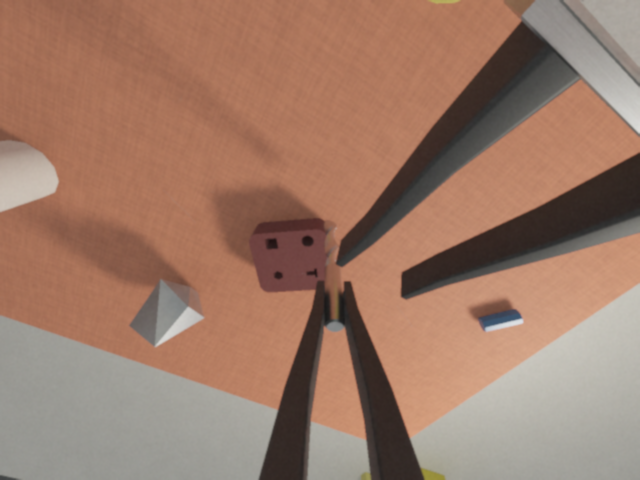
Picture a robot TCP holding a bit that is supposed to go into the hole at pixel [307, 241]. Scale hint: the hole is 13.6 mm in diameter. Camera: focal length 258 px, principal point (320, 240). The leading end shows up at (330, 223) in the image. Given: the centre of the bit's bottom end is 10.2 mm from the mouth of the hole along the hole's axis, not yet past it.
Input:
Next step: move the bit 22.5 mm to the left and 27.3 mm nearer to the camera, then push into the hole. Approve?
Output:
No. That move goes the wrong way. Swing the bit's back end 8.3° nearer to the camera, pivoting on its leading end. Shift the bit 22.5 mm to the left and 27.3 mm further from the camera. Then guide it straight in.
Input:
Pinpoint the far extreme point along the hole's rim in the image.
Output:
(307, 246)
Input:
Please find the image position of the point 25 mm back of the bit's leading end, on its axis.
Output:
(331, 238)
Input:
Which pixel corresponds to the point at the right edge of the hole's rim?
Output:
(313, 241)
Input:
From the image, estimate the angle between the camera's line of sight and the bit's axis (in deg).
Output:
32.8
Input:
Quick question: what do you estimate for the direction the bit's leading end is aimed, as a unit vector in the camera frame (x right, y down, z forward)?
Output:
[0.01, -0.59, 0.80]
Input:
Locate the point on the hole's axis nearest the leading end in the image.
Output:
(306, 245)
